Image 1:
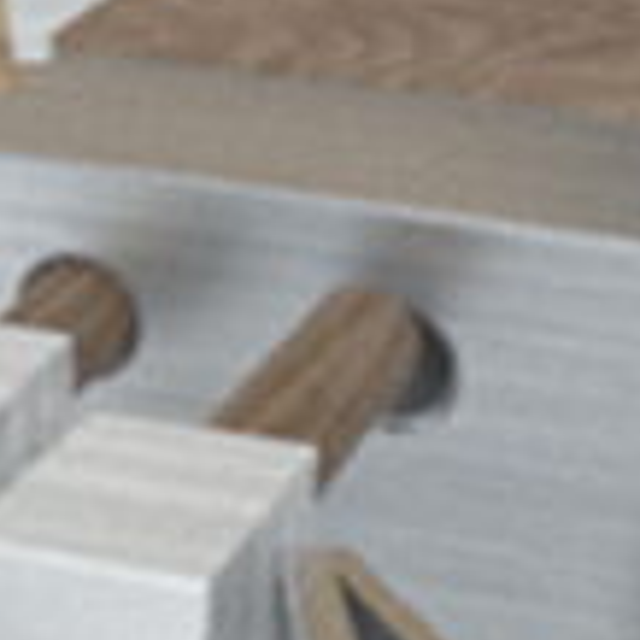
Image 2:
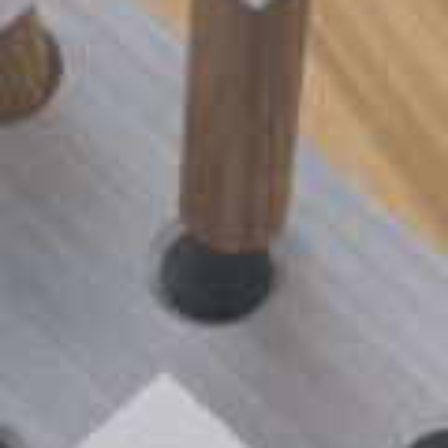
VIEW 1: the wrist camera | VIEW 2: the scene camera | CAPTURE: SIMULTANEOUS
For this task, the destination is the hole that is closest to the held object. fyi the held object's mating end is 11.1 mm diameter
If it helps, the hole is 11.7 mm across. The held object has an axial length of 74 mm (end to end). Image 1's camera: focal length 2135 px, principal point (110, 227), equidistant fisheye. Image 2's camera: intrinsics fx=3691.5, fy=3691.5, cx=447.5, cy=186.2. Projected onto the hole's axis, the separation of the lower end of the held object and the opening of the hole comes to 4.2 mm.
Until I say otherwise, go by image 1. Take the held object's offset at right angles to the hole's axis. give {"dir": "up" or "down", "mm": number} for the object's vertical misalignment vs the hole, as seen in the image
{"dir": "up", "mm": 4.6}
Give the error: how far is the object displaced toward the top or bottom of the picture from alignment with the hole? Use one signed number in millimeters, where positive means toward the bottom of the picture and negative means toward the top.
-4.6 mm
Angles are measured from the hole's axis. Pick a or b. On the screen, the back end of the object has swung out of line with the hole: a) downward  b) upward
b
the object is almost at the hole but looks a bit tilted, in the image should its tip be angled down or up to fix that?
its tip should be angled up.
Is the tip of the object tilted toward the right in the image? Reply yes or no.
no
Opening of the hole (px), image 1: (391, 370)
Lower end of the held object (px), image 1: (362, 341)
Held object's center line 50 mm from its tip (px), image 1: (194, 540)
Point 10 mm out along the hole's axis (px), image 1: (362, 414)
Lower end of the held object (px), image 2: (233, 204)
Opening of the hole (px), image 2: (215, 266)
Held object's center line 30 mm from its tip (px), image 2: (248, 27)
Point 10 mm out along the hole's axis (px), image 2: (208, 216)
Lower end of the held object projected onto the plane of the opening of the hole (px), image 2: (236, 225)
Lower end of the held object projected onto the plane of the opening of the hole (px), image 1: (375, 323)
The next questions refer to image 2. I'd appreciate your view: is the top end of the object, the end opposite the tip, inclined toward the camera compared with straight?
No
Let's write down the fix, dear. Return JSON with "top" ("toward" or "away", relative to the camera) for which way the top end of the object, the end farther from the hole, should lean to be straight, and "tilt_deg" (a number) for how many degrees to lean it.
{"top": "toward", "tilt_deg": 2.6}
